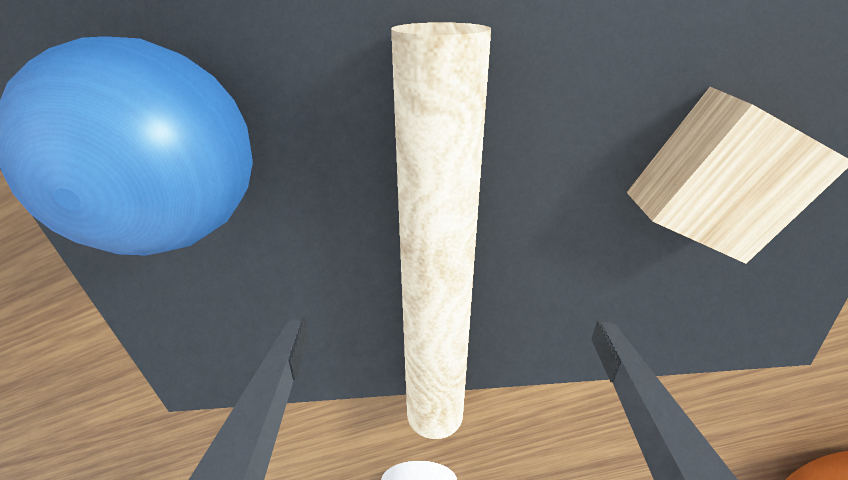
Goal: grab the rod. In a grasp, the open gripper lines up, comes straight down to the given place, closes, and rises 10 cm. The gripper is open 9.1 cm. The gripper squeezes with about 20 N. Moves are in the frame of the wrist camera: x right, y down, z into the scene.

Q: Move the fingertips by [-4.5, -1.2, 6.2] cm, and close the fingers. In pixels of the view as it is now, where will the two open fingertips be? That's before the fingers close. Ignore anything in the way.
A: [245, 273] and [442, 275]

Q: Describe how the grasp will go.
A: A finger hits the rod on the way in.
